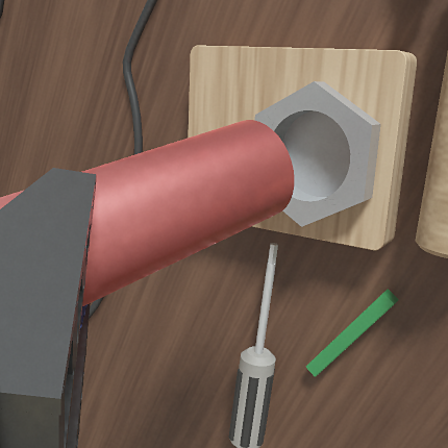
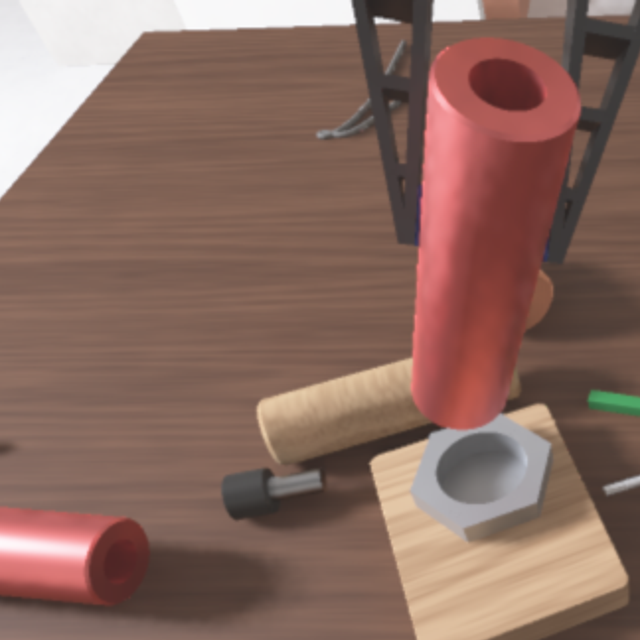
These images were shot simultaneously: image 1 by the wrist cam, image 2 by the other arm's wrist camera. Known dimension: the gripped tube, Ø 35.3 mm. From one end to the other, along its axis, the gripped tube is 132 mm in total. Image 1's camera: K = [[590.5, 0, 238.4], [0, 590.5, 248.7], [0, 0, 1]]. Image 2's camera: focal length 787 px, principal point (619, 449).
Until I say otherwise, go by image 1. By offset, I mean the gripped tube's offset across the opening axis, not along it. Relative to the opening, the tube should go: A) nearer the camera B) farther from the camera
B
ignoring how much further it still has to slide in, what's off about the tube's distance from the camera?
it's too close
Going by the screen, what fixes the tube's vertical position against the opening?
Bring it higher
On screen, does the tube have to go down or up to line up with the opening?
Up
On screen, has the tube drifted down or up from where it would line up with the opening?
Down
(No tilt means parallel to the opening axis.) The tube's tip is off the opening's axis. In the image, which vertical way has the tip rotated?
Up
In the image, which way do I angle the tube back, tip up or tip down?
Tip down
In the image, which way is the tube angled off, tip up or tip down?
Tip up
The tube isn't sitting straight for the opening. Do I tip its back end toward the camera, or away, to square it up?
Toward
